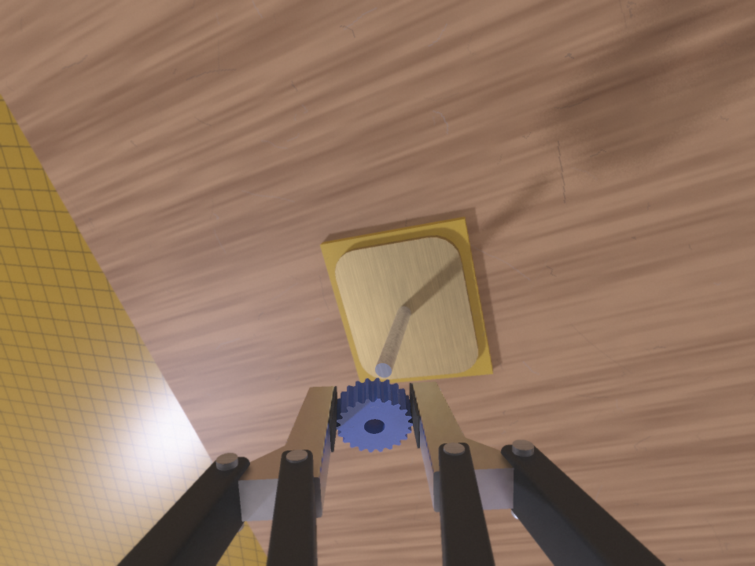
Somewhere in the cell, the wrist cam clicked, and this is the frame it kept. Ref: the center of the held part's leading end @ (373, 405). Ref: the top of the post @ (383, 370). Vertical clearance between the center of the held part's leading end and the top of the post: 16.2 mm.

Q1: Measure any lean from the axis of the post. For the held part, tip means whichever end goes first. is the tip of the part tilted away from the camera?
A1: no
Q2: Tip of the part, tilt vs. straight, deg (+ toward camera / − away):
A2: 4°
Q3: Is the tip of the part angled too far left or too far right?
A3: Too far left
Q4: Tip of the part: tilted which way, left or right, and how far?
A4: 16° to the left
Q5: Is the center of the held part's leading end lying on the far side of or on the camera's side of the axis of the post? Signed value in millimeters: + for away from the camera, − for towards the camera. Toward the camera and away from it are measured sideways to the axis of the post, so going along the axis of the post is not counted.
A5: +2
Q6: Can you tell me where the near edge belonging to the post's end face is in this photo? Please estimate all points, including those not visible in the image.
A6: (385, 363)
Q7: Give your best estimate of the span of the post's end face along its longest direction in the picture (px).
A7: 17
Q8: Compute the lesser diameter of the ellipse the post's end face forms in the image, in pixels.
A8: 14
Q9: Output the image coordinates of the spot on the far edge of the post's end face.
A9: (381, 377)
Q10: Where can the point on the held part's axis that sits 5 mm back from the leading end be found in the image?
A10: (374, 417)
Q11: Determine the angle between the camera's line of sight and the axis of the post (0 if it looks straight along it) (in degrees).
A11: 35
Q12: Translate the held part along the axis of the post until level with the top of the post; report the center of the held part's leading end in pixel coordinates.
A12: (384, 375)
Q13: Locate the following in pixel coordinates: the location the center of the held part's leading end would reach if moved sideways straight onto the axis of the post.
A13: (372, 399)
